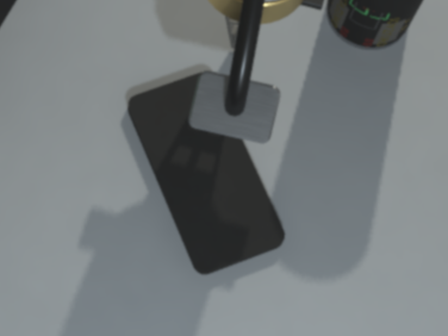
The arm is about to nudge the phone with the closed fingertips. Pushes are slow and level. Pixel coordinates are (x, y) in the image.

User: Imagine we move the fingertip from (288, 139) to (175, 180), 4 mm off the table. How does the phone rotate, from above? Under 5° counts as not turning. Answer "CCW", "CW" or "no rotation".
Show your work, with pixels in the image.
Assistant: In the image, it goes mostly left.
The center of mass is at (204, 170).
The push's line passes through the center of mass.
Pushing left, through the center of mass, slides it with almost no turn.
Answer: no rotation
